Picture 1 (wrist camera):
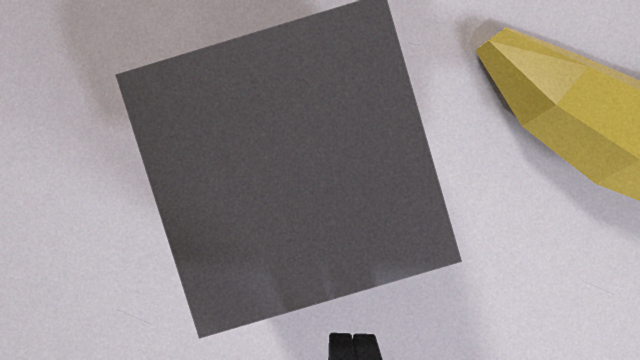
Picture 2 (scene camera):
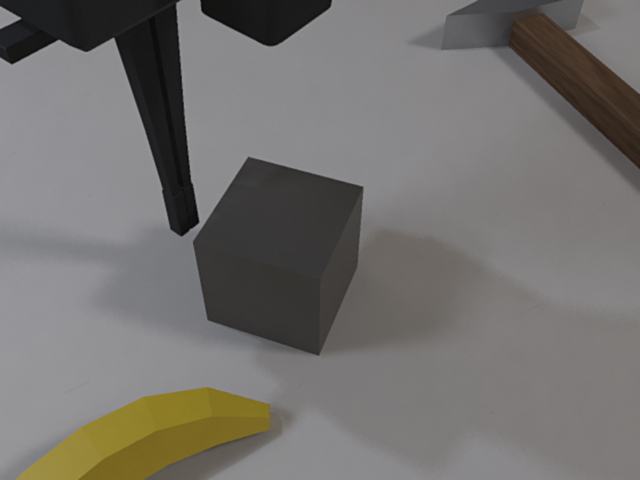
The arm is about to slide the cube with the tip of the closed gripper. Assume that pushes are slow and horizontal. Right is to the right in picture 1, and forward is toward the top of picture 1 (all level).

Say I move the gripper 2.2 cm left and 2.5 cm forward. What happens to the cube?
It slides, and turns clockwise by about 15° (seen from above).
